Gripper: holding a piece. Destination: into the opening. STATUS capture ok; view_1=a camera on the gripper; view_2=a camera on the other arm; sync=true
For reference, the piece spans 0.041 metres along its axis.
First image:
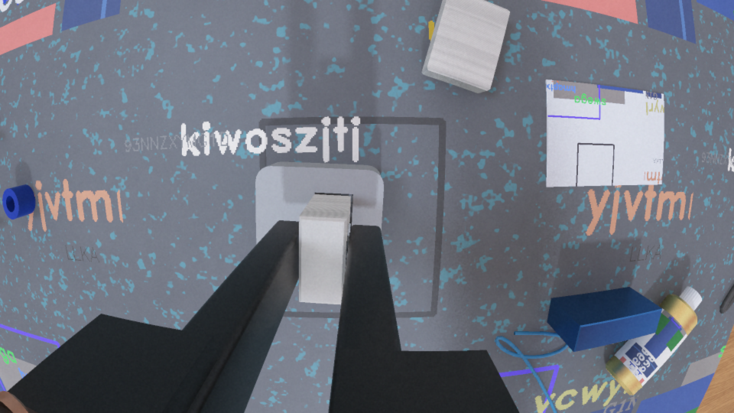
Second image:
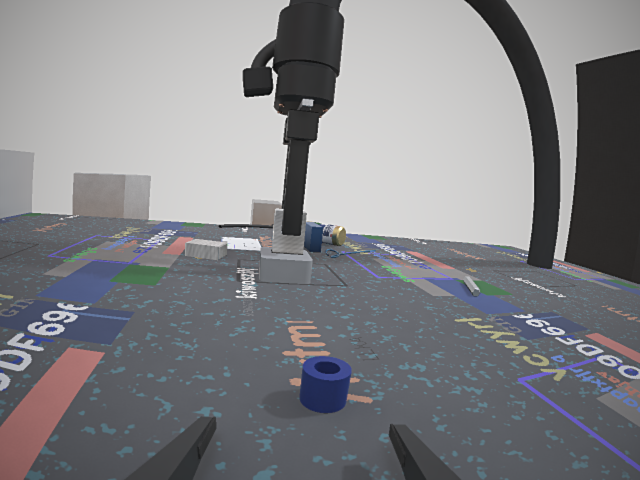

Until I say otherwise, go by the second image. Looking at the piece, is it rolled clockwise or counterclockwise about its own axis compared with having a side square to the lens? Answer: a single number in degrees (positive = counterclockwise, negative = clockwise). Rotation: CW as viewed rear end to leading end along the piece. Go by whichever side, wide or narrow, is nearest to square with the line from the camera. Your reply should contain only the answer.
5
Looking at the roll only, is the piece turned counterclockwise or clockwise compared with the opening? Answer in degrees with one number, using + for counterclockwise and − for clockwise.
0
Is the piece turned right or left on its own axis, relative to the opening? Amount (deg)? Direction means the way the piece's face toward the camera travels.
0°
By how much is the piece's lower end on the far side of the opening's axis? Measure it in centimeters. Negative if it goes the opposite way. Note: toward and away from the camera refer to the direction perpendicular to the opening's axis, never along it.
-0.04
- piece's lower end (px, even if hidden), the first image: (331, 229)
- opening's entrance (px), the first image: (332, 228)
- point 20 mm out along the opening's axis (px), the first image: (328, 243)
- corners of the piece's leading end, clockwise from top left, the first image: (317, 196), (348, 197), (345, 260), (315, 258)
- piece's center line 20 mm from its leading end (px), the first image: (327, 243)
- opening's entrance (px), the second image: (286, 252)
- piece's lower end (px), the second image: (287, 252)
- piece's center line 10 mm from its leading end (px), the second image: (287, 242)
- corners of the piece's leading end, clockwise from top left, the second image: (272, 250), (300, 251), (301, 254), (273, 252)
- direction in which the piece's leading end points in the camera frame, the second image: [-0.10, 0.98, 0.15]
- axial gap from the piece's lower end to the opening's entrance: 0.02 cm
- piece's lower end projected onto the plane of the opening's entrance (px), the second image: (287, 252)
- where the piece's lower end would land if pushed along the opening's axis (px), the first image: (331, 229)
